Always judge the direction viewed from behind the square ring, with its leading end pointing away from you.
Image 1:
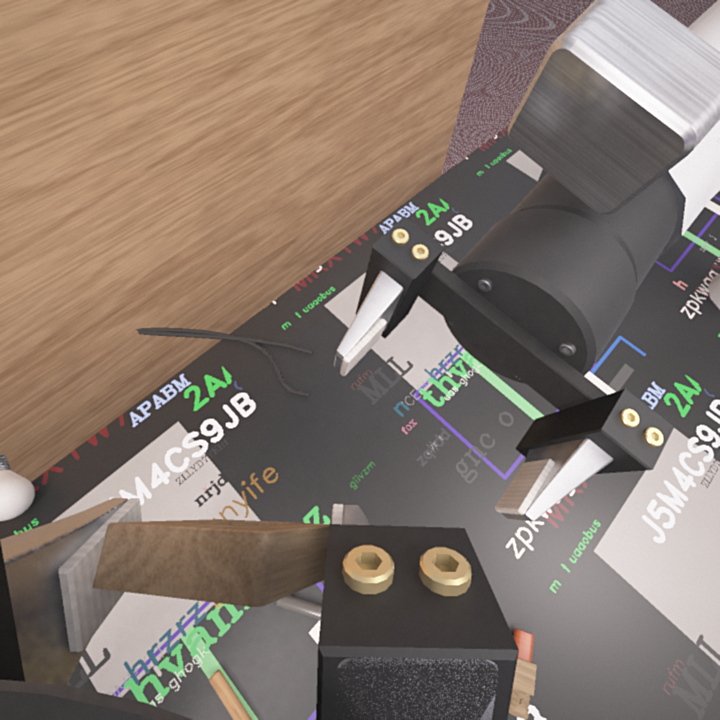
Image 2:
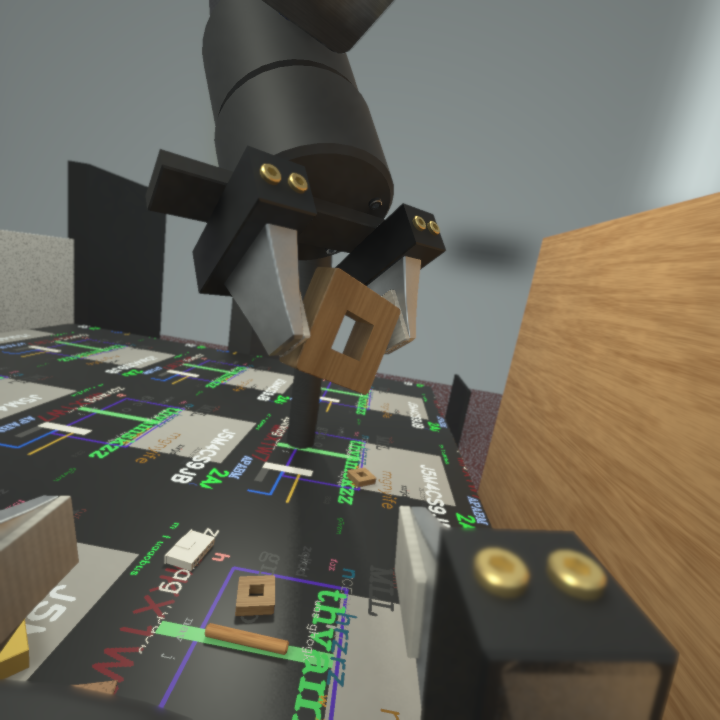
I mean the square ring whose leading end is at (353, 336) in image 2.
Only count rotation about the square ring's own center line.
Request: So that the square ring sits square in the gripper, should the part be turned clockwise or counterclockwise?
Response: clockwise
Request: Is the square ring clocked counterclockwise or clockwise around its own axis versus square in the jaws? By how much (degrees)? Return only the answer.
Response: counterclockwise, 20°
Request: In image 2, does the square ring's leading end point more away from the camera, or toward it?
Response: toward
